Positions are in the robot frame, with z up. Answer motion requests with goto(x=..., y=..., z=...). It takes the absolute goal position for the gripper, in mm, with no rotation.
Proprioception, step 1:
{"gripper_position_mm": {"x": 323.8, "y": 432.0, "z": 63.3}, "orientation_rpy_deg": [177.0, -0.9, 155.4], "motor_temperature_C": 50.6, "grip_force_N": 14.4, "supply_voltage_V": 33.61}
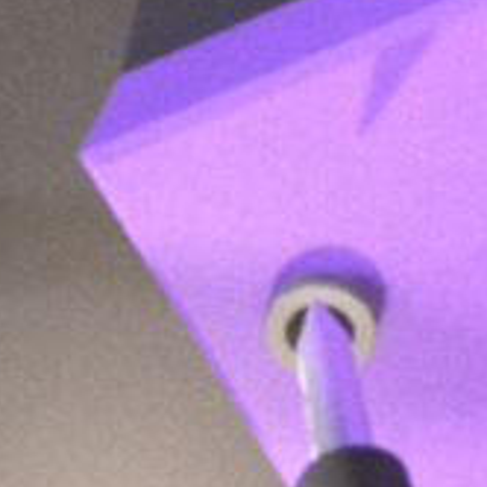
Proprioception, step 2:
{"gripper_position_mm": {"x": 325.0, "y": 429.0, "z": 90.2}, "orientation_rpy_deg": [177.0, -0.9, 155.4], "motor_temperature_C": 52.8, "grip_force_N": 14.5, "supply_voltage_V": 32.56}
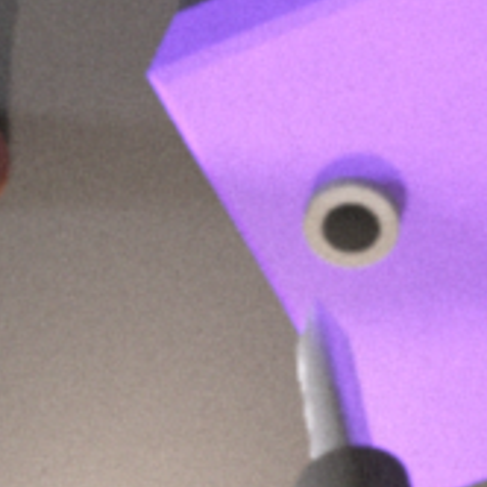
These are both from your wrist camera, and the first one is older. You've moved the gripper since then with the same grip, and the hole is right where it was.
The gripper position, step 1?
{"x": 323.8, "y": 432.0, "z": 63.3}
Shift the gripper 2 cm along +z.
goto(x=325.0, y=429.0, z=110.2)
